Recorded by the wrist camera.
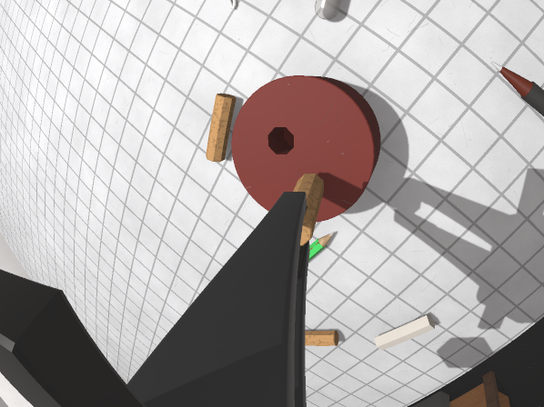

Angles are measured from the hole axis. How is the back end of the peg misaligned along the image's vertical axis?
Tilted down
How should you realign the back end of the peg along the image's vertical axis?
Tilt it up
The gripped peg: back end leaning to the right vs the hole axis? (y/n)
Yes
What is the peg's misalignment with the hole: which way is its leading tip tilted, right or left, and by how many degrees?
Left, 8.8 degrees
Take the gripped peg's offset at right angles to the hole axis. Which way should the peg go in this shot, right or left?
It should go left.
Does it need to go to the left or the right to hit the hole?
left
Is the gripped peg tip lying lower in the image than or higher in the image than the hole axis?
Lower
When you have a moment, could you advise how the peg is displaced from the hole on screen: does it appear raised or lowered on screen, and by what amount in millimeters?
Lowered, 23.1 mm
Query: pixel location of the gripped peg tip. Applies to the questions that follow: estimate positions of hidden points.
[311, 185]
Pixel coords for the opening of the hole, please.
[280, 140]
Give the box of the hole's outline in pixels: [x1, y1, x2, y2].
[267, 127, 293, 154]
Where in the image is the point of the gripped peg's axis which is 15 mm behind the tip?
[307, 196]
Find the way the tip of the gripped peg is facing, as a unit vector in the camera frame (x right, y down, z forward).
[0.02, -0.45, 0.89]
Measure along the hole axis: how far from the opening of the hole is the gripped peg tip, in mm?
8.9 mm
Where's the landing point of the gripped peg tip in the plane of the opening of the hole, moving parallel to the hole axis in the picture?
[315, 180]
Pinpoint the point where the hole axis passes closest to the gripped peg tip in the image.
[274, 143]
